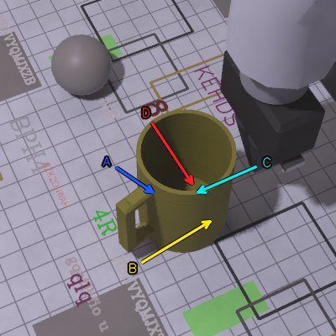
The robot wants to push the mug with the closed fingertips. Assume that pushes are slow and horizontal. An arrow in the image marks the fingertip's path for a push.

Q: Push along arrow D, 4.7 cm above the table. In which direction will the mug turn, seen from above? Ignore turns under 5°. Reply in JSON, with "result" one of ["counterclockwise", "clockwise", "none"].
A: {"result": "clockwise"}
